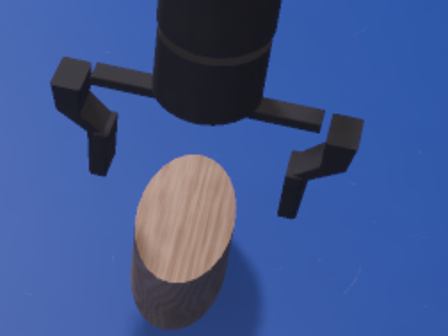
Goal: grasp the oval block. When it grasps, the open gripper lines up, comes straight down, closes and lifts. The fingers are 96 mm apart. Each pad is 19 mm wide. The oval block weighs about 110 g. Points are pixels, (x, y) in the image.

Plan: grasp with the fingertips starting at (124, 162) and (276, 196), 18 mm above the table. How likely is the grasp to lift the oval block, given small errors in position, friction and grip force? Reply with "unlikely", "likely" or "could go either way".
could go either way
